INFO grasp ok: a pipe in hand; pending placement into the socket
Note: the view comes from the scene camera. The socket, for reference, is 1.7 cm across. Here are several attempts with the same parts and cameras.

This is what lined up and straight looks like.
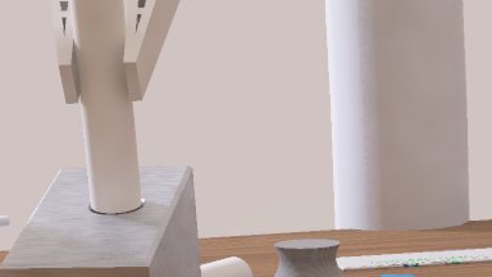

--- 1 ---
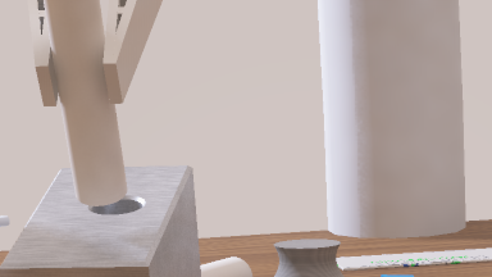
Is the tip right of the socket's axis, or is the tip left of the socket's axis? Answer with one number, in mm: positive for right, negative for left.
-4.5

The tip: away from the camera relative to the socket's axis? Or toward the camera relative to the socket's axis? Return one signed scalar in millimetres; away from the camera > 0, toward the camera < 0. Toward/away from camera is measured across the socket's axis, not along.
-15.2

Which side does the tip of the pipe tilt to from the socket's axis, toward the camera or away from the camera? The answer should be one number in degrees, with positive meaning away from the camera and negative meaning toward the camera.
+12.6

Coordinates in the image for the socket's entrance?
[116, 205]

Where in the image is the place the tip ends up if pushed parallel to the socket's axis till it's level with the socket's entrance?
[104, 221]

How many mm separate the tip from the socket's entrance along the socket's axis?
10.1 mm

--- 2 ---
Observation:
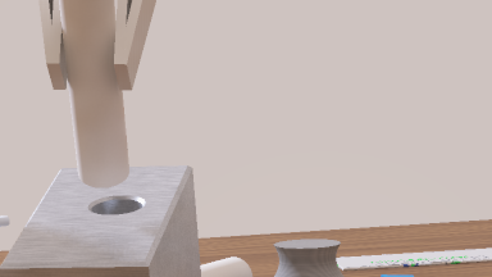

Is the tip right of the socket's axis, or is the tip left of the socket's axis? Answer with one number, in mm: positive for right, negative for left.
-3.1

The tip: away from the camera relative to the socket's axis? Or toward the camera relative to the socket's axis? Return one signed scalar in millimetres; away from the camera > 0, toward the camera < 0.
-3.0

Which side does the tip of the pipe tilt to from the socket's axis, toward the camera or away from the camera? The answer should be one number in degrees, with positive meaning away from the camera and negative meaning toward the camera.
+19.7

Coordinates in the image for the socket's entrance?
[116, 205]

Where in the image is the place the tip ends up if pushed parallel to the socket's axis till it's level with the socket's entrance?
[107, 208]

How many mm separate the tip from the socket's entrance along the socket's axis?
12.7 mm

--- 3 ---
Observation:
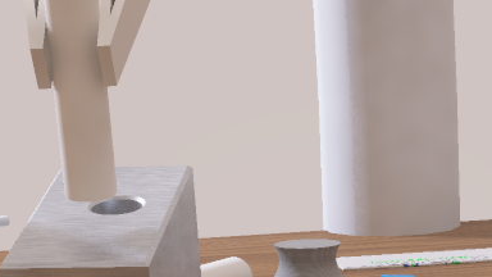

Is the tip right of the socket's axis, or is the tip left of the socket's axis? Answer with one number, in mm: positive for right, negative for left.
-7.8

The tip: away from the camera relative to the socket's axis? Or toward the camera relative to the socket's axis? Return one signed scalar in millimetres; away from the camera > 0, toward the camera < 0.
-15.9

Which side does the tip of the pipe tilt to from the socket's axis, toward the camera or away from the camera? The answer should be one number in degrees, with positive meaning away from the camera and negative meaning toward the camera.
0.0

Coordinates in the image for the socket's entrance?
[116, 205]

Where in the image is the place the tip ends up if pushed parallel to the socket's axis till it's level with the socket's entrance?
[94, 223]

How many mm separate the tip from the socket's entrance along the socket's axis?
10.3 mm

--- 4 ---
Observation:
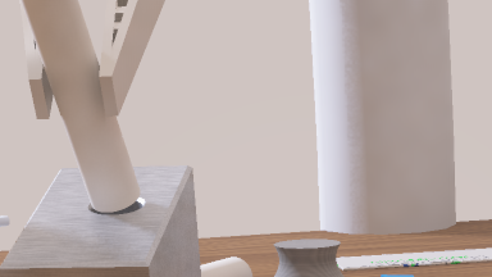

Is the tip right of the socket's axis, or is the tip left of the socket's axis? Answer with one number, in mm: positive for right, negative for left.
0.0

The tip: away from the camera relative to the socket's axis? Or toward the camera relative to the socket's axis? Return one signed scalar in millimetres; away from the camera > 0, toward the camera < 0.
0.0

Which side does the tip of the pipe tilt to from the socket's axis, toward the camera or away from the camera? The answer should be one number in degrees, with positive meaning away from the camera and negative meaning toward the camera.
+12.4

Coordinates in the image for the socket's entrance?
[116, 205]

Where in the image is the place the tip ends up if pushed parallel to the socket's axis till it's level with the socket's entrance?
[116, 204]

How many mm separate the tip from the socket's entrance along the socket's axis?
2.5 mm

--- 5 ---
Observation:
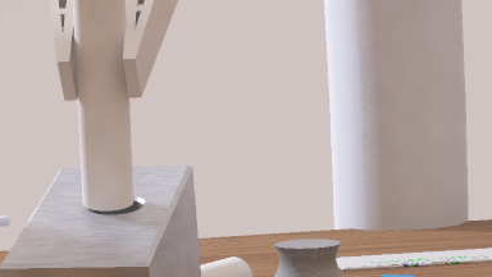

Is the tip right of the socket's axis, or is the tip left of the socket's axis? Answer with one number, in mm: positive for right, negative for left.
-2.7

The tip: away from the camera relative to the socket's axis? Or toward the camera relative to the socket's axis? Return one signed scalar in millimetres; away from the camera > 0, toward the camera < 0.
+1.4

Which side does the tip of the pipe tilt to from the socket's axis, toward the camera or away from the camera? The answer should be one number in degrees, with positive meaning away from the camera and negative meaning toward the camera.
-0.6

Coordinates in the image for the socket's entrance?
[116, 205]

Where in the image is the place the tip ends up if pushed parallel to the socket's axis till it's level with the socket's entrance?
[108, 204]

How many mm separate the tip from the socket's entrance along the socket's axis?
0.6 mm

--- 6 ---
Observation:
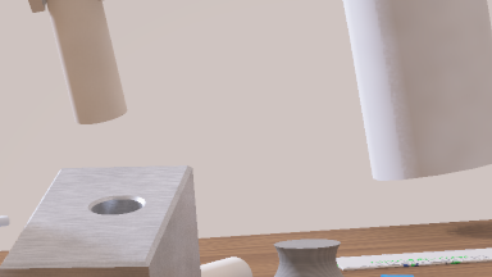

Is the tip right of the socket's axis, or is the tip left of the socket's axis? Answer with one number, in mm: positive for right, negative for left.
-2.1

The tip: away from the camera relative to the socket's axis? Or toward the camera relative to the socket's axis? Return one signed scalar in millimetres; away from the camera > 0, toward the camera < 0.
-20.4

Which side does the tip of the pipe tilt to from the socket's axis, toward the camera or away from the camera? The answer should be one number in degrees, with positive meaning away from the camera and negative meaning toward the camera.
-1.7

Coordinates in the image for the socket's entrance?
[116, 205]

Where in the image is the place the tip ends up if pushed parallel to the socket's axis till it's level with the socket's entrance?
[112, 226]

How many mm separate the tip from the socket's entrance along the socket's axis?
37.0 mm

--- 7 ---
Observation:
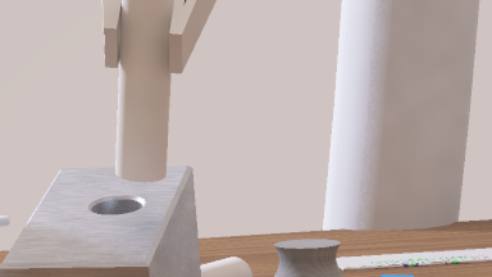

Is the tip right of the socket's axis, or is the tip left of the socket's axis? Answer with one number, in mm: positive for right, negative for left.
+8.8

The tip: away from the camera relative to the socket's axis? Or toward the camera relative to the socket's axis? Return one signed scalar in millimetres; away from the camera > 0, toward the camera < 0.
+1.9

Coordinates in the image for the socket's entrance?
[116, 205]

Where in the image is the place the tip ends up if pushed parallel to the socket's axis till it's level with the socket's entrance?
[143, 200]

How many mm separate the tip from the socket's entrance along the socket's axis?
9.4 mm
